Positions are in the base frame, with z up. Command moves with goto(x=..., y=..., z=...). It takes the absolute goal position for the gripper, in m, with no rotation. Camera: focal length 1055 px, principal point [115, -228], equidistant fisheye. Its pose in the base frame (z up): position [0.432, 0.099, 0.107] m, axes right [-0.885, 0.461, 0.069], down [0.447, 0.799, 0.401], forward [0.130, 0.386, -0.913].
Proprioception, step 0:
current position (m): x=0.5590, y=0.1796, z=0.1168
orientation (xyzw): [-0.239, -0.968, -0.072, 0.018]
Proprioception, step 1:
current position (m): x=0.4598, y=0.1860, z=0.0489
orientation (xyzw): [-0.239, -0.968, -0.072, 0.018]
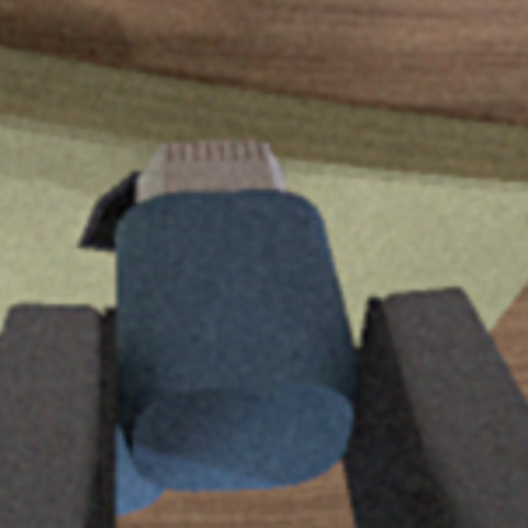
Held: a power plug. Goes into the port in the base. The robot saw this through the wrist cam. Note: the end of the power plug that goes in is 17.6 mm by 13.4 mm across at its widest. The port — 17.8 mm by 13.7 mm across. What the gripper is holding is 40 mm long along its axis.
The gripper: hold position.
goto(x=0.4598, y=0.1860, z=0.0489)

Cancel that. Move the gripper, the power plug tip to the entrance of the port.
goto(x=0.4683, y=0.1922, z=0.0458)

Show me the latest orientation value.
[-0.239, -0.968, -0.072, 0.018]
